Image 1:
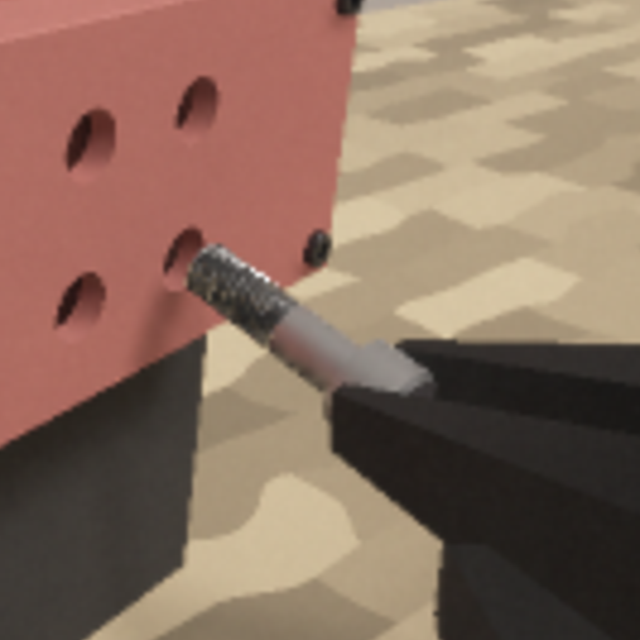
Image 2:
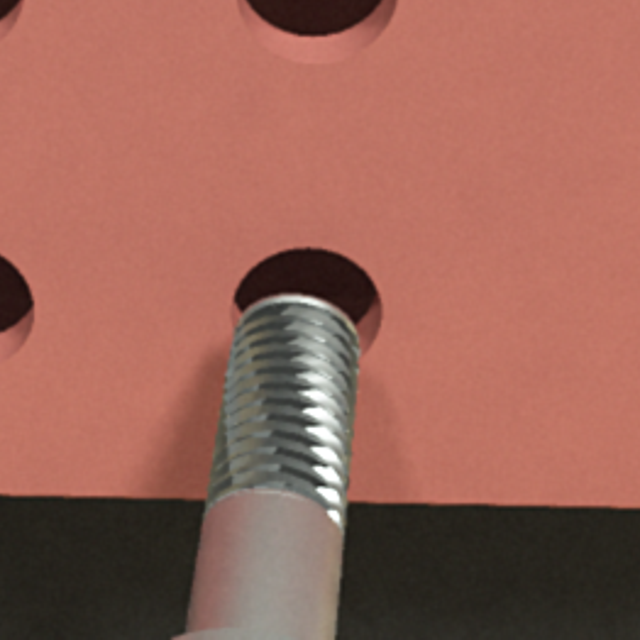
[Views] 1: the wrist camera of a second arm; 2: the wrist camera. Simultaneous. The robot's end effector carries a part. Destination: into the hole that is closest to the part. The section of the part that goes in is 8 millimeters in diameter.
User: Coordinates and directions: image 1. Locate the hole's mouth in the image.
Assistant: (183, 259)
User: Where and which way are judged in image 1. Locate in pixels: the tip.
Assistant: (203, 266)
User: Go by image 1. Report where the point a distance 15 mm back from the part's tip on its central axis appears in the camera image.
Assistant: (285, 328)
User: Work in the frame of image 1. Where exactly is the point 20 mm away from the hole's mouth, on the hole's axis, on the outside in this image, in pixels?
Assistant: (308, 307)
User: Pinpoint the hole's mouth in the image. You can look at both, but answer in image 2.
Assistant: (306, 313)
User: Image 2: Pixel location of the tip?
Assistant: (296, 338)
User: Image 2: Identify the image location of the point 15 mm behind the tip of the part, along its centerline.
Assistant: (273, 528)
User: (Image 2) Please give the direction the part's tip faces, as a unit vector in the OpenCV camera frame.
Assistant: [0.14, -0.58, 0.80]
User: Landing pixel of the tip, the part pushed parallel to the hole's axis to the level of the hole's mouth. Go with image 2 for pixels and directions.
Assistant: (294, 305)
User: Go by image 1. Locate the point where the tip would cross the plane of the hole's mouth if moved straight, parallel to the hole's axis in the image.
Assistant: (181, 257)
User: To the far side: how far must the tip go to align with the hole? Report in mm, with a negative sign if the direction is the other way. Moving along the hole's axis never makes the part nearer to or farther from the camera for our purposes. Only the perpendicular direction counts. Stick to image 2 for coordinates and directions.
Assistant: +0.6
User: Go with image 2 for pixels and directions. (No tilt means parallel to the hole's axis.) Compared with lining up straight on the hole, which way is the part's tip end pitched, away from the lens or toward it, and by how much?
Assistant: Toward the lens, 12°
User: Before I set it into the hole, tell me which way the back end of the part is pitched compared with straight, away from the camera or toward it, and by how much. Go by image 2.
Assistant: Away from the camera by 12°
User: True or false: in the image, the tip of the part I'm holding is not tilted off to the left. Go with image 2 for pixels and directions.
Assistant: True
